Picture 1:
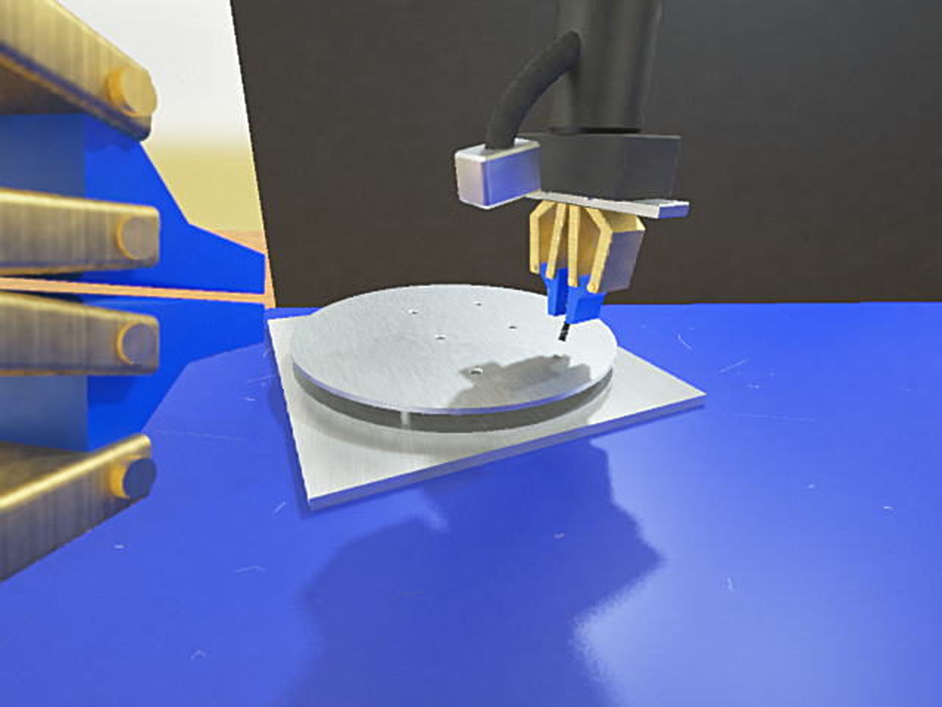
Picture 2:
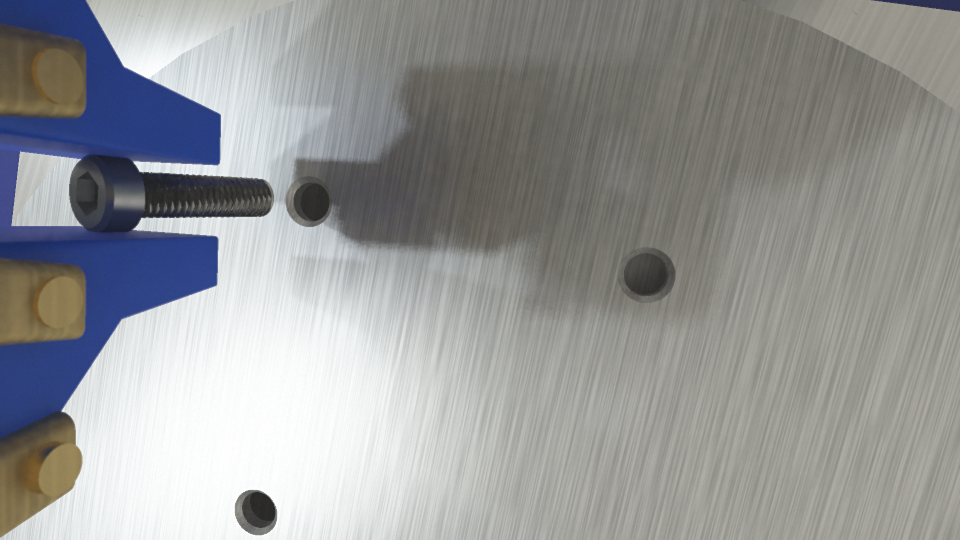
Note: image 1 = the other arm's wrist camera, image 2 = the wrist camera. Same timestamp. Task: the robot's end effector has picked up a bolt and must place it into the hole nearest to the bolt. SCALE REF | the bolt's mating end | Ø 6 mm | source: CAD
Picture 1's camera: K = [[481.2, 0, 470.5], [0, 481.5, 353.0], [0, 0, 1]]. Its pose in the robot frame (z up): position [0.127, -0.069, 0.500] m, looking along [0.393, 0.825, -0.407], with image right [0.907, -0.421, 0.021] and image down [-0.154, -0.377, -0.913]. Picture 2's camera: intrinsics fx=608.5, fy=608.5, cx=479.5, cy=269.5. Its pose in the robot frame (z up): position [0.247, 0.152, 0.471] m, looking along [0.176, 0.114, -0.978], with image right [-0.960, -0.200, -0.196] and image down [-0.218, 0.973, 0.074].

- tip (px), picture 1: [561, 341]
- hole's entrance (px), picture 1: [556, 356]
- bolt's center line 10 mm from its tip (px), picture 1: [566, 325]
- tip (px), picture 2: [261, 197]
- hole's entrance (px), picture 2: [308, 201]
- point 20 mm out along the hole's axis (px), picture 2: [239, 196]
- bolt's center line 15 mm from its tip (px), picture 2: [169, 195]
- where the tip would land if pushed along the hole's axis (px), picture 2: [293, 200]
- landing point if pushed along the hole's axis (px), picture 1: [560, 355]
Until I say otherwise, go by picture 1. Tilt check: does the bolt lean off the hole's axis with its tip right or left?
left
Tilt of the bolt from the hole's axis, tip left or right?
left
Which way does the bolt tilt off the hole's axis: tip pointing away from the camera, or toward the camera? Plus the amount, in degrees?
15° toward
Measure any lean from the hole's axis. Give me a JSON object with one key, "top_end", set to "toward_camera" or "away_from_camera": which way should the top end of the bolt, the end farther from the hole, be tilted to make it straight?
{"top_end": "toward_camera"}
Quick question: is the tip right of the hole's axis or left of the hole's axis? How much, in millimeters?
2 mm right
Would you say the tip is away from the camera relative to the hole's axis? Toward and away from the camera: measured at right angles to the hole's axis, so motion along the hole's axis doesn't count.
yes
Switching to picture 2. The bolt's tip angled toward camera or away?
toward
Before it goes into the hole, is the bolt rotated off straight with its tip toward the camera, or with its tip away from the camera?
It's rotated with its tip toward the camera.
